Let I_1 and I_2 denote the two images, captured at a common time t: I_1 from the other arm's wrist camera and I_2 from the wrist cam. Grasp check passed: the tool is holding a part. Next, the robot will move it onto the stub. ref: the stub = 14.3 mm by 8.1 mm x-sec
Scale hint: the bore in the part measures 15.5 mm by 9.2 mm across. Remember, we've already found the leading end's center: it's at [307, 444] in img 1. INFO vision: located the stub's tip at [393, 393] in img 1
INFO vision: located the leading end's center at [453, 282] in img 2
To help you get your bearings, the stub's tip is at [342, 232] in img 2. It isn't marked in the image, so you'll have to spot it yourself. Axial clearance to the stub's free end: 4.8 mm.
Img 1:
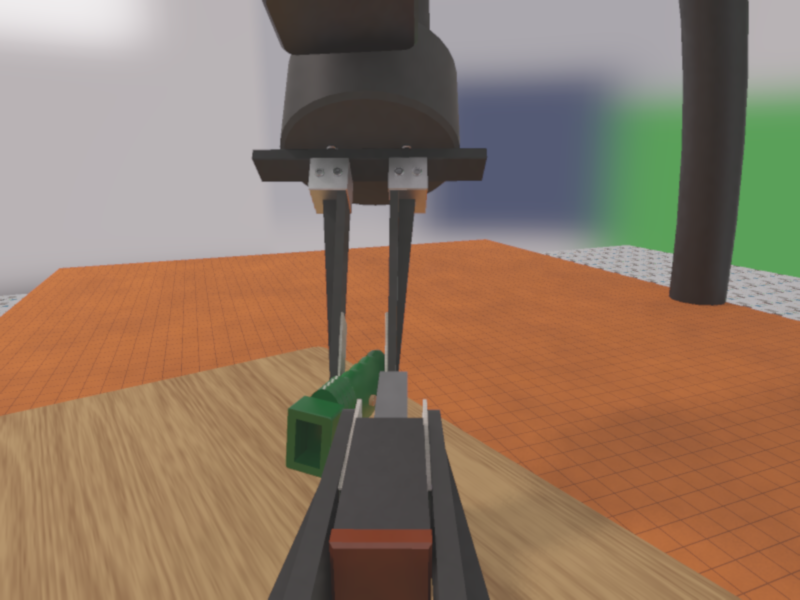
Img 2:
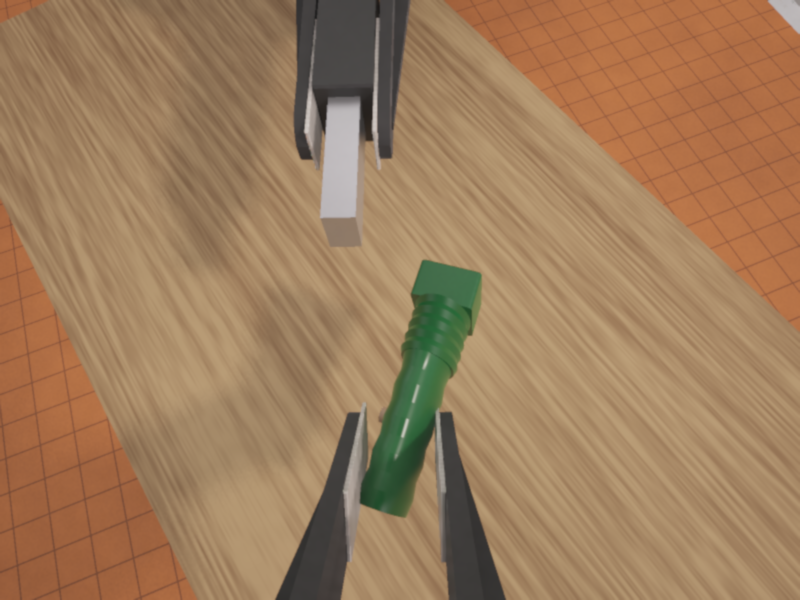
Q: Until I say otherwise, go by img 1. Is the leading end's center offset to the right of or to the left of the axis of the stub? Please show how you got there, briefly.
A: Leading end at [307, 444], stub at [393, 393]
Gap along the axis ≈ 4.8 mm
Pushed straight on, it lands at [305, 452]
Its miss has a component of 74.0 px to the left
Scale that way ≈ 3.3 px/mm
Offset = 74.0 / 3.3 = 22.4 mm
Answer: left
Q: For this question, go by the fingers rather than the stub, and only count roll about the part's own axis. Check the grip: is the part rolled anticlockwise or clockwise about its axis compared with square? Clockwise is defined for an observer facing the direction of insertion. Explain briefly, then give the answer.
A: Across its leading end, its midline runs from [285, 438] to [330, 450]
Square in the fingers, that would run from [285, 440] to [330, 448]
So it's rolled about 6° anticlockwise
Answer: anticlockwise
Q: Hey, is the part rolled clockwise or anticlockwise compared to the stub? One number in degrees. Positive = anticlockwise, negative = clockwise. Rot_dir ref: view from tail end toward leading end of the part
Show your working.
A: Across its leading end, its midline runs from [285, 438] to [330, 450]
Matched to the stub, that would run from [285, 440] to [330, 448]
So it's rolled about 5° anticlockwise
Answer: 5
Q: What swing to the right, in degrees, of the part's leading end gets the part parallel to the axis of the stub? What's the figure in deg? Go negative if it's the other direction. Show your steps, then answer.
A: Leading end at [307, 444]
50 mm back along its center line: [367, 385]
If it were straight, that would be at [330, 380]
The difference has a component of 37.8 px to the right
At about 2.46 px/mm, that's 37.8 / 2.46 = 15.4 mm
Its tail end leans asin(15.4 / 50) = 18° that way, so its leading end points to the left
Answer: 18
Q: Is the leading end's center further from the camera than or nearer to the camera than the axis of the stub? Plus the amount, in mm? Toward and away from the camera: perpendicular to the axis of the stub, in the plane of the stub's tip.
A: 25.4 mm further
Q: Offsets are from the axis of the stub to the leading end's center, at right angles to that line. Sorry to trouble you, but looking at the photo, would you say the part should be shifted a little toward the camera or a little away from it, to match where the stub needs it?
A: toward
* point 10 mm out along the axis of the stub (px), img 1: [394, 380]
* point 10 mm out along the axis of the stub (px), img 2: [340, 270]
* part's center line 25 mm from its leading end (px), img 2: [426, 369]
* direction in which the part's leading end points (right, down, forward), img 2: [0.31, -0.90, 0.32]
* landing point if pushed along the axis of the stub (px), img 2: [452, 266]
